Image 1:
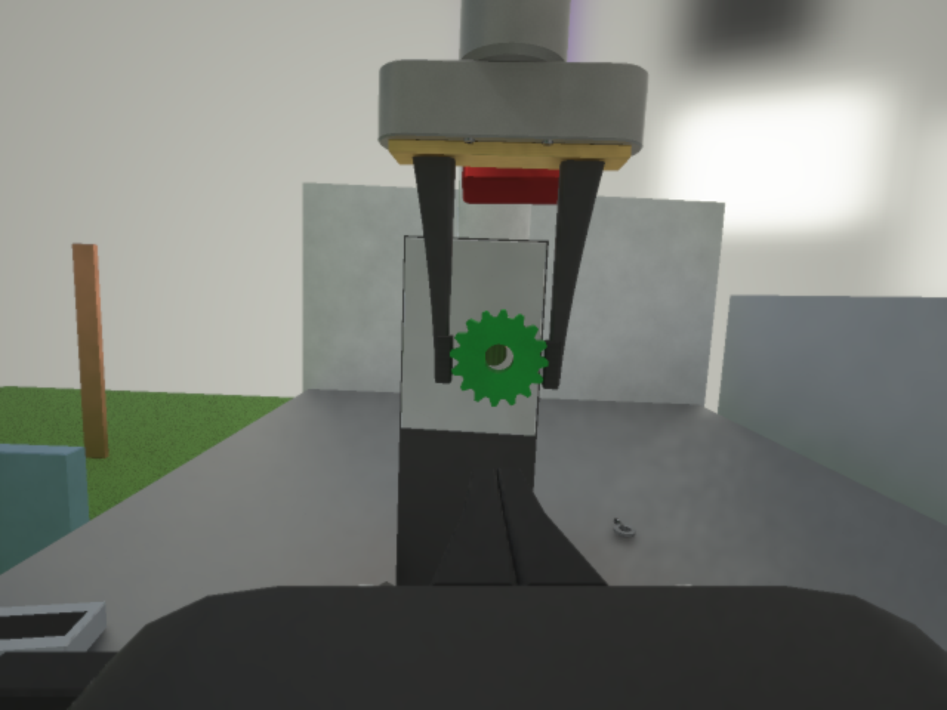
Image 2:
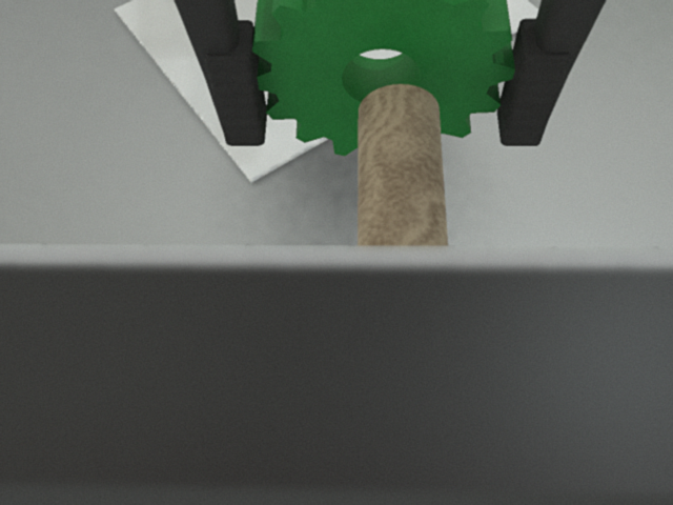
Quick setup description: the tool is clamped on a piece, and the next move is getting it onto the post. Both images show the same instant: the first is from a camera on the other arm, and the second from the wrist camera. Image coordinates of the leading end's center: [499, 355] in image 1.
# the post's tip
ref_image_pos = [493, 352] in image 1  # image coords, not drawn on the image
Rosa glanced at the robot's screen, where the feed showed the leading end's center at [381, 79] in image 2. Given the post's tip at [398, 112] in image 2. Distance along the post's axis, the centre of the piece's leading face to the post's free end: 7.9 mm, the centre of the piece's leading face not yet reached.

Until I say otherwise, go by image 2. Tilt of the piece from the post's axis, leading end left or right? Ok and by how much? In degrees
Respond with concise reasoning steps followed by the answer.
Leading end at [381, 79]
10 mm back along its center line: [380, 37]
If it were straight, that would be at [380, 37]
The difference has a component of 0.0 px right
At about 5.55 px/mm, that's 0.0 / 5.55 = 0.0 mm
Its back end leans asin(0.0 / 10) = 0° that way
So: 0°
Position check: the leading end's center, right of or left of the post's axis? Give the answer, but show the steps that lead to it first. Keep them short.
Leading end at [381, 79], post at [398, 112]
Gap along the axis ≈ 7.9 mm
Pushed straight on, it lands at [381, 114]
Its miss has a component of 16.8 px left
Scale that way ≈ 5.98 px/mm
Offset = 16.8 / 5.98 = 2.8 mm
So: Left
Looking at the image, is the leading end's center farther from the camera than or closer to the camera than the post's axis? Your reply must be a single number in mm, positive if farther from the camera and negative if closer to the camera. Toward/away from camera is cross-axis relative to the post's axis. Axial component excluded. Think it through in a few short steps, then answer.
Leading end at [381, 79], post at [398, 112]
Gap along the axis ≈ 7.9 mm
Pushed straight on, it lands at [381, 114]
Its miss has a component of 0.9 px farther from the camera
Scale that way ≈ 3.98 px/mm
Offset = 0.9 / 3.98 = 0.2 mm
So: +0.2
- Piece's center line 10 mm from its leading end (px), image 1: [498, 358]
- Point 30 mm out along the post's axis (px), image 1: [492, 360]
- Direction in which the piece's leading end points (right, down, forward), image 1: [0.06, -0.12, 0.99]
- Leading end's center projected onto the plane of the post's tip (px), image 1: [499, 353]
